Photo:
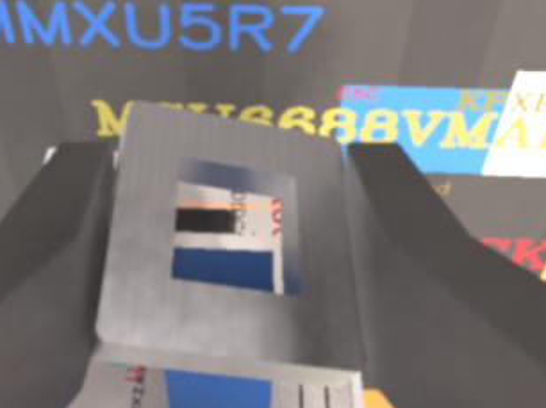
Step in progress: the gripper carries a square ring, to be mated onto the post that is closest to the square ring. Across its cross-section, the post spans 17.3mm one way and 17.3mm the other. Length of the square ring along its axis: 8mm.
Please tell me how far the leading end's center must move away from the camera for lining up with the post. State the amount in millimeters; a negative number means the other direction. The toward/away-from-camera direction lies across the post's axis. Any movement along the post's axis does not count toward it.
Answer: -4.5
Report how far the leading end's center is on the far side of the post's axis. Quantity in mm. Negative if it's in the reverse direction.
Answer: +4.5
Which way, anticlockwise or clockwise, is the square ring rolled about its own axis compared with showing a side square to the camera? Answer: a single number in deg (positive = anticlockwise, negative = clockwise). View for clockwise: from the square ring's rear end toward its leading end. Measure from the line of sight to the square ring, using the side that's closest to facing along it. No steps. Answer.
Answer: +30
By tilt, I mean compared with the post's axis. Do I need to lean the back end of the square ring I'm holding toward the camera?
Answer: No.
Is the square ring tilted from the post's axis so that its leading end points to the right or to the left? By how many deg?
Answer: Left, 16°
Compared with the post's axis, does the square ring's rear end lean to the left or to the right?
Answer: Right
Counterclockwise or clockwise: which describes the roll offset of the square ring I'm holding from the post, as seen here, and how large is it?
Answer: Counterclockwise, 2°.
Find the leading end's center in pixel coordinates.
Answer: x=223, y=245
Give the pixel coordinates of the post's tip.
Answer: x=221, y=297
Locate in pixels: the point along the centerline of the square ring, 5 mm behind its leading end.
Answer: x=232, y=231
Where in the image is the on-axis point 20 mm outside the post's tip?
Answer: x=220, y=224
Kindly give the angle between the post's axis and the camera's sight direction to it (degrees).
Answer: 28°
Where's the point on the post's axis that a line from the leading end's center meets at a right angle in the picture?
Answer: x=220, y=271
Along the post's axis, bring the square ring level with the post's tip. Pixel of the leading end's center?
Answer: x=224, y=270
